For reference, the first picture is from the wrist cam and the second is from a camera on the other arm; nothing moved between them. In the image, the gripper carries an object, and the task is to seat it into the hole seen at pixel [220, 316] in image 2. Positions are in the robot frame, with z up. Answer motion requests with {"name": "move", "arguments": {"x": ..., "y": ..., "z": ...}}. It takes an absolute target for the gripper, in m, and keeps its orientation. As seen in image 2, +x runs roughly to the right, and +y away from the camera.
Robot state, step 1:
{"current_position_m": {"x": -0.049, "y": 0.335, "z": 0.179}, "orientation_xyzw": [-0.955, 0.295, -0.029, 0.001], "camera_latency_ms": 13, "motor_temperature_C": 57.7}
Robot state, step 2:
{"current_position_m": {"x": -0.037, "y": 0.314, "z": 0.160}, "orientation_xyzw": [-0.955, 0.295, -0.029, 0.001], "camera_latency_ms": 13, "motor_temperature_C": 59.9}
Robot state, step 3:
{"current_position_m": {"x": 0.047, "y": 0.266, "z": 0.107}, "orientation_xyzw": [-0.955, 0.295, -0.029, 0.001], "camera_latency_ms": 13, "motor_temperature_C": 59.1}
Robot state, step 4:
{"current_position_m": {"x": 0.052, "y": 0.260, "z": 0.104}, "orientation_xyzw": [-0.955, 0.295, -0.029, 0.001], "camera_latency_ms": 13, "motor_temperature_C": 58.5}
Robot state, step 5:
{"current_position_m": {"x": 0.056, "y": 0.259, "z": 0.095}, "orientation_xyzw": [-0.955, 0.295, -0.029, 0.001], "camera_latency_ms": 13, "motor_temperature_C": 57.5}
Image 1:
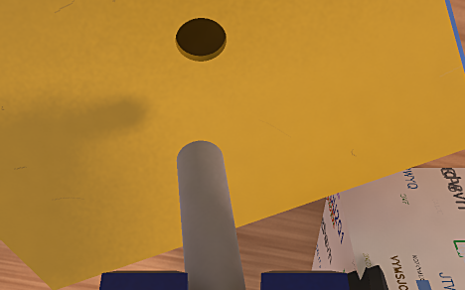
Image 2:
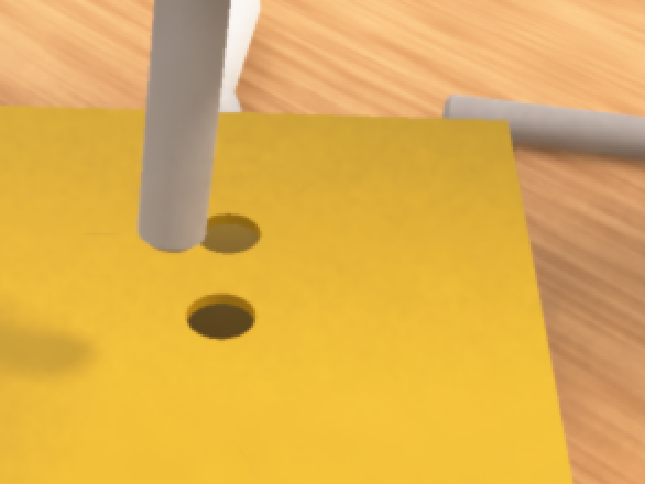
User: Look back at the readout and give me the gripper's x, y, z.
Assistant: {"x": 0.056, "y": 0.259, "z": 0.095}

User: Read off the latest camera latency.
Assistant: 13 ms

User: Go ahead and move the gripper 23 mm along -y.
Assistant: {"name": "move", "arguments": {"x": 0.056, "y": 0.236, "z": 0.095}}

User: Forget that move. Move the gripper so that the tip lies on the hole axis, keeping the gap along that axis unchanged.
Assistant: {"name": "move", "arguments": {"x": 0.064, "y": 0.268, "z": 0.095}}
